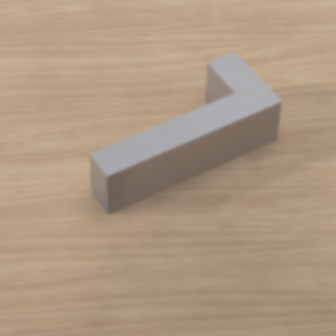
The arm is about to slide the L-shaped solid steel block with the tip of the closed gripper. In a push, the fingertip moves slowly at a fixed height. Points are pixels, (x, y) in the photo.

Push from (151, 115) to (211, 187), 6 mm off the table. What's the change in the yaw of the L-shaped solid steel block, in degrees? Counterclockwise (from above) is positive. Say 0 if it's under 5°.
22
